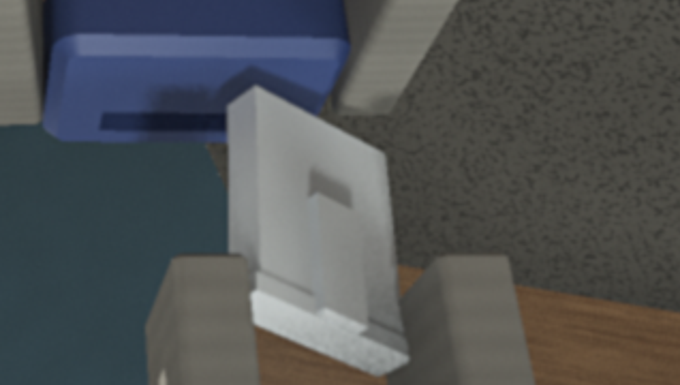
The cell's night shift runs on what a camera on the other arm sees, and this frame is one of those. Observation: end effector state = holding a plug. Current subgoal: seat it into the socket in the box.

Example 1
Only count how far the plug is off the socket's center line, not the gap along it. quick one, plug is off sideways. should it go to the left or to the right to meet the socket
to the left

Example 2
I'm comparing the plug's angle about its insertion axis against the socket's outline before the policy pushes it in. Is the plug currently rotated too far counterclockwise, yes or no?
No.

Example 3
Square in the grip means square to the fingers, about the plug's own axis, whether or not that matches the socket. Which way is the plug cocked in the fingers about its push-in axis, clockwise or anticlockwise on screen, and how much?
clockwise, 31°

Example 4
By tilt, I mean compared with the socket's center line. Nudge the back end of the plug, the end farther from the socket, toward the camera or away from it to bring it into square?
Away from it

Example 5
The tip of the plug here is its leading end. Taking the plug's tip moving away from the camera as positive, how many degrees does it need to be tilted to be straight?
-11°

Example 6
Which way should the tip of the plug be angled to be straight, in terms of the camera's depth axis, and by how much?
Toward the camera, 11°

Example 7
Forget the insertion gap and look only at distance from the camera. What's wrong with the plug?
Too close to the camera.

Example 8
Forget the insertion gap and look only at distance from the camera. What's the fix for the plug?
Move it away from the camera.

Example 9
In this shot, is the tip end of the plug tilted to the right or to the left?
It's tilted to the right.

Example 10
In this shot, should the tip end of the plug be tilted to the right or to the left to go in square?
It should be tilted to the left.
